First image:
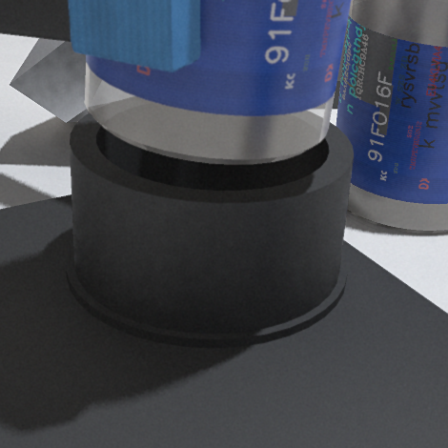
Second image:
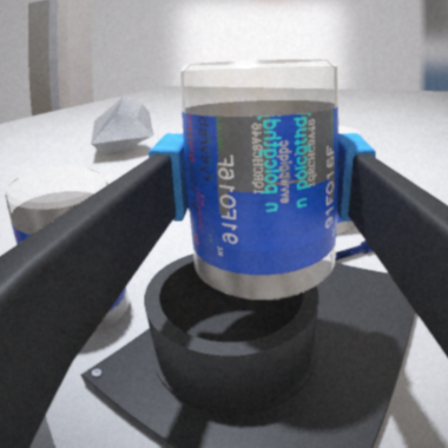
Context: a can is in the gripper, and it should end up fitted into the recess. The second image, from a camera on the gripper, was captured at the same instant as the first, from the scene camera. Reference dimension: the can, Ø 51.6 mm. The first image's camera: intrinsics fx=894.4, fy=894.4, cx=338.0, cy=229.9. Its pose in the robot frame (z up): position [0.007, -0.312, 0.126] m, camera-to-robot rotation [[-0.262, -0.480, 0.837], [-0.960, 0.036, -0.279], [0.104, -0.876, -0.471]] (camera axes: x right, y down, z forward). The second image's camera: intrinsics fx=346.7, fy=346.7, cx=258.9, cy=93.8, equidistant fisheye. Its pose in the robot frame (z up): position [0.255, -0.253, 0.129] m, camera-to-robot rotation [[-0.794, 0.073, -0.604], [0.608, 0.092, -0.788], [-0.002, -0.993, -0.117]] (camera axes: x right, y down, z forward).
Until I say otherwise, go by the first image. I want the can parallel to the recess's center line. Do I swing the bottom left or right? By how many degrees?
Right, 4°
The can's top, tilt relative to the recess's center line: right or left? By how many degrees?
Right, 4°
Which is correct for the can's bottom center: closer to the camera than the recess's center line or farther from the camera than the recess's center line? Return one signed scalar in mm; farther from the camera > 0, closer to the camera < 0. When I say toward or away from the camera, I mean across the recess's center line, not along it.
-14
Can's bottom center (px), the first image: (208, 117)
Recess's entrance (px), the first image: (215, 139)
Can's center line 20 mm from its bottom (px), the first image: (218, 26)
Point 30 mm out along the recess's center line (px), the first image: (220, 12)
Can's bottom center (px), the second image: (264, 262)
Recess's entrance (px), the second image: (230, 291)
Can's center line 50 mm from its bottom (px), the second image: (260, 131)
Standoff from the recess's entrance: 11 mm
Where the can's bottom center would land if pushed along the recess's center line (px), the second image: (264, 284)
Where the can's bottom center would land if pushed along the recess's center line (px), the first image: (206, 163)
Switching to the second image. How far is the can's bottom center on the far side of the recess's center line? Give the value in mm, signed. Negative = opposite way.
+5
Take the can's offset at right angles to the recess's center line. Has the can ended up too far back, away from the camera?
Yes
